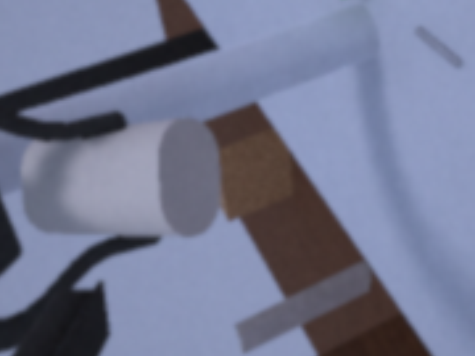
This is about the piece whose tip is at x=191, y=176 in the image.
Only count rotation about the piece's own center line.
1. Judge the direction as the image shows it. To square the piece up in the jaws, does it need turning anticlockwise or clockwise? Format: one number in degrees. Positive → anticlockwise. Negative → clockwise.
24

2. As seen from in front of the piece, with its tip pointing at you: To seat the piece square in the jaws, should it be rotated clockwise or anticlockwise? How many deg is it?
Anticlockwise, 24°

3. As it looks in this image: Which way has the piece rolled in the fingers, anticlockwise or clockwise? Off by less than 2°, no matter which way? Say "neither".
Clockwise

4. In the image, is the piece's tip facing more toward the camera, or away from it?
Toward

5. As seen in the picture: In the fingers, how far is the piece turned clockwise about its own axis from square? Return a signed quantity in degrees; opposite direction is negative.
24
